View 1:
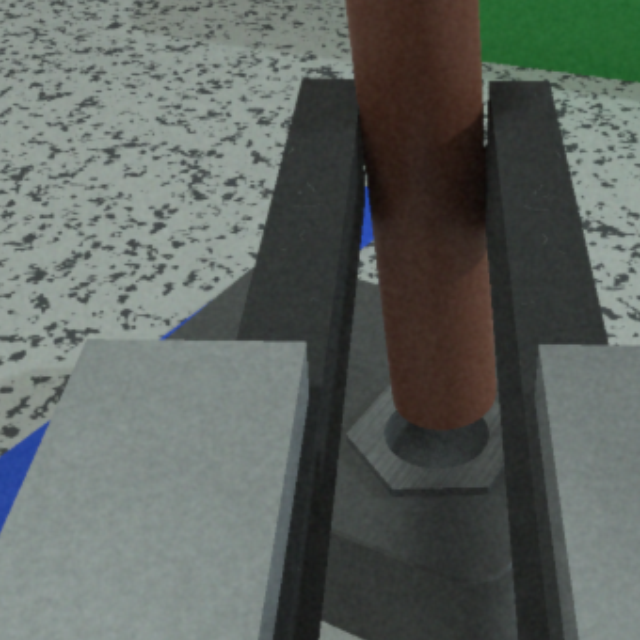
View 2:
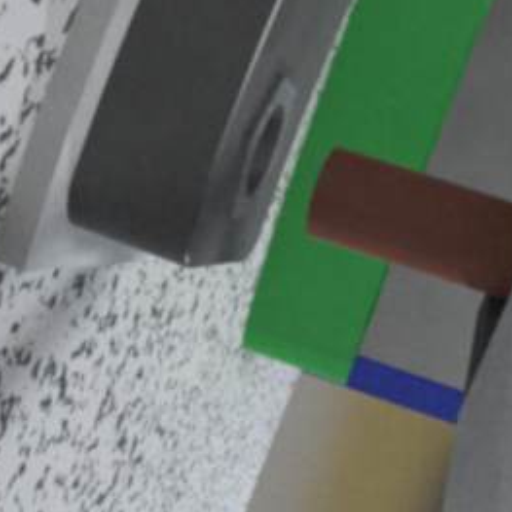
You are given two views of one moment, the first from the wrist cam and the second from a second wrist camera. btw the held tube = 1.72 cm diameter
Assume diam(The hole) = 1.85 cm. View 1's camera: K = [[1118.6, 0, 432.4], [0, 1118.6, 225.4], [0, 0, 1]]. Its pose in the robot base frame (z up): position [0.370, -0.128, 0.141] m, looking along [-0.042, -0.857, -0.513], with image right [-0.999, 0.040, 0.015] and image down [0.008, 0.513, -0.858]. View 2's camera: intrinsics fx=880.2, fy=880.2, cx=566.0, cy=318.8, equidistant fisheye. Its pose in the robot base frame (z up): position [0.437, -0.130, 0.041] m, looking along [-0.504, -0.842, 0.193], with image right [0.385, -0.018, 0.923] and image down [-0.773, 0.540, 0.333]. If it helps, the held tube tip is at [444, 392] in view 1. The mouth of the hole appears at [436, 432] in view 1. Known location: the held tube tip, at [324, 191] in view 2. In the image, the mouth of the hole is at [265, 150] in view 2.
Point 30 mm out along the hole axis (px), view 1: [439, 290]
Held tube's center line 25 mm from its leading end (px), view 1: [434, 272]
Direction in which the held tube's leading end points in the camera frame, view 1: [0.07, 0.81, 0.58]
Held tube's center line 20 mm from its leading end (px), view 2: [427, 224]
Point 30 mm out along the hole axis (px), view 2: [413, 203]
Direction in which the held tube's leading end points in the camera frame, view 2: [-0.95, -0.31, -0.08]
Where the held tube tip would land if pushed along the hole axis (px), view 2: [254, 166]
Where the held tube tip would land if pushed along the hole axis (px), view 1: [442, 455]
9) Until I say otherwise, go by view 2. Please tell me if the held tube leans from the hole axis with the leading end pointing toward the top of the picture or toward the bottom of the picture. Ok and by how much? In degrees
2° down
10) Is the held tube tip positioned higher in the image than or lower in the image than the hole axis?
Lower
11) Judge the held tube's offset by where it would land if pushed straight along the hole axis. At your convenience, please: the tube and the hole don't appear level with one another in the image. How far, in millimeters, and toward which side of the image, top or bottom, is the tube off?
Toward the bottom, 3 mm
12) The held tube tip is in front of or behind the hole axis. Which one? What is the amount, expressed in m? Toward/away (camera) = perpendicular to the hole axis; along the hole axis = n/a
0.005 m in front
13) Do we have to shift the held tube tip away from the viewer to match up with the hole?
Yes
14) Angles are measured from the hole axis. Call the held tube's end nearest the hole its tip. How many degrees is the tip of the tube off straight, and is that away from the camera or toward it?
6°, away from the camera
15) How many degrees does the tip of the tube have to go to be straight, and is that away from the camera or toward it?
6°, toward the camera
